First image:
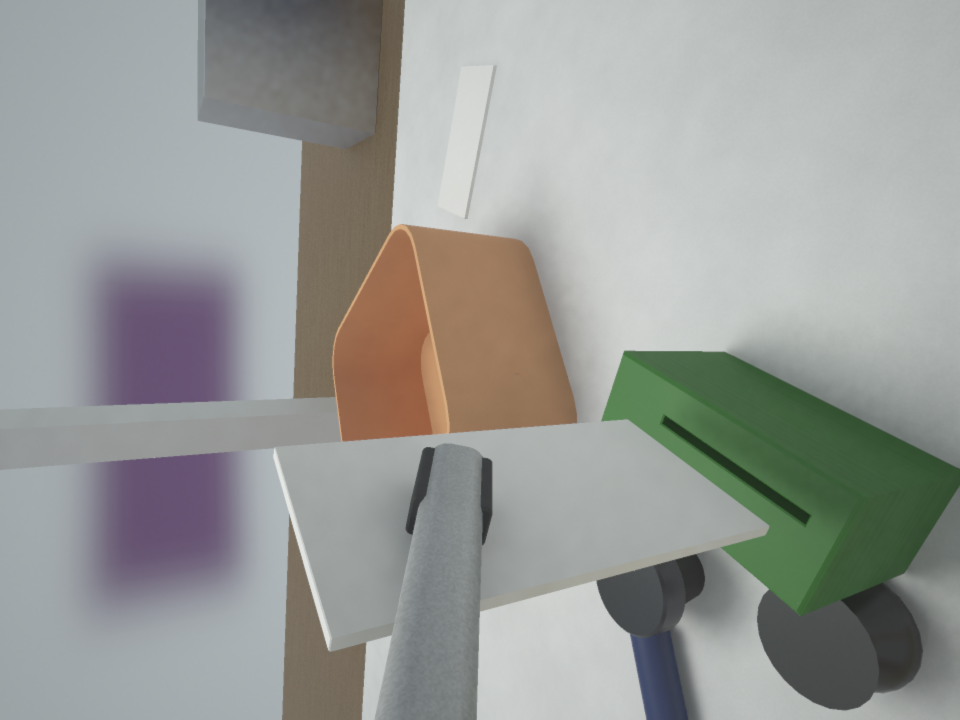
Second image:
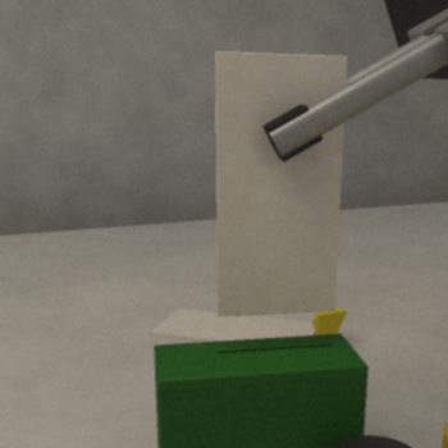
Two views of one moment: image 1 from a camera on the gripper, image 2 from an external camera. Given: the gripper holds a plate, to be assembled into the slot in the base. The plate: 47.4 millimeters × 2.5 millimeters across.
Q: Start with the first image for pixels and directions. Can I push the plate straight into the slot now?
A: Yes. It's lined up and straight, so slide it straight in.
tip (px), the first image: (688, 469)
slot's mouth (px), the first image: (725, 463)
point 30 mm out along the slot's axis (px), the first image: (646, 475)
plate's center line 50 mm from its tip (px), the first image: (528, 494)
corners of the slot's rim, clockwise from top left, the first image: (664, 415), (809, 515), (804, 525), (661, 423)
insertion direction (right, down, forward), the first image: [0.87, 0.00, 0.50]
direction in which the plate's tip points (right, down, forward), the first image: [0.87, 0.00, 0.50]
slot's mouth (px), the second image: (276, 347)
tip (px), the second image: (277, 312)
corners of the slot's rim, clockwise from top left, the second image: (217, 350), (331, 342), (333, 345), (218, 353)
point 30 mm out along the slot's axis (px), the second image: (277, 277)
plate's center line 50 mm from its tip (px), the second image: (279, 188)
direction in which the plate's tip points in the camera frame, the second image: [-0.03, 0.95, 0.33]
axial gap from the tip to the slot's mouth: 15 mm
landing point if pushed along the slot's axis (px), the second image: (276, 347)
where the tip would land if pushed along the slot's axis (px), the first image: (725, 463)
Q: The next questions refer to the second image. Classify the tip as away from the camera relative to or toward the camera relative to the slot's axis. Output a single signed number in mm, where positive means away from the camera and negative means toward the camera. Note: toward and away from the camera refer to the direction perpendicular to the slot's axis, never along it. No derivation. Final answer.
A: 0
